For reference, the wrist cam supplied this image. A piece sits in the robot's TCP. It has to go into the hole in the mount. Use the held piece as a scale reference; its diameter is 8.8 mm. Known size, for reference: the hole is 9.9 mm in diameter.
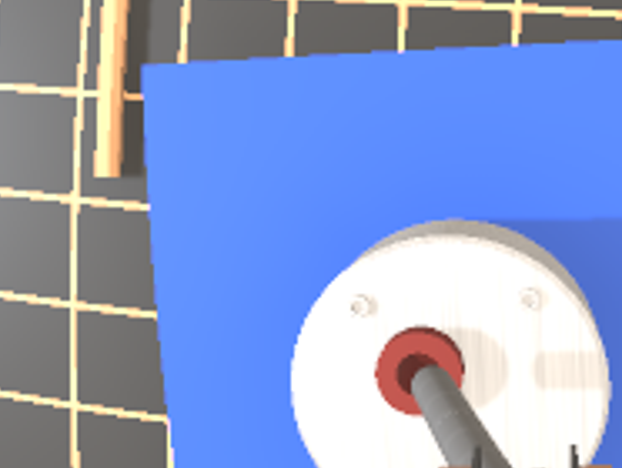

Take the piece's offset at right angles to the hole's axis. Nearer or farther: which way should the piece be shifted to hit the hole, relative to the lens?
Farther
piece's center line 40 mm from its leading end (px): [465, 444]
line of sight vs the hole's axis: 16°
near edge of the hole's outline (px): [425, 354]
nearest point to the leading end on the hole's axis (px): [414, 386]
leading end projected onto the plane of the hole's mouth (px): [435, 375]
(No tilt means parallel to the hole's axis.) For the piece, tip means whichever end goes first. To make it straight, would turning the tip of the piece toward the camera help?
Yes
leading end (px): [432, 386]
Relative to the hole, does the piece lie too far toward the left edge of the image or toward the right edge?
It lies too far toward the right edge.
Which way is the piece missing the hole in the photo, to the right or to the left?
It's missing it to the right.
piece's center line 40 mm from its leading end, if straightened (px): [412, 446]
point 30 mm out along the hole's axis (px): [403, 414]
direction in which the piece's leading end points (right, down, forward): [-0.23, 0.04, 0.97]
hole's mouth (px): [418, 375]
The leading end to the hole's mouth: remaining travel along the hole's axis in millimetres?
Unclear at this size: roughly 0 to 16 mm. A closer look would help.
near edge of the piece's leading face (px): [438, 366]
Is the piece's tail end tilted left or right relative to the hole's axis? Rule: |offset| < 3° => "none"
right
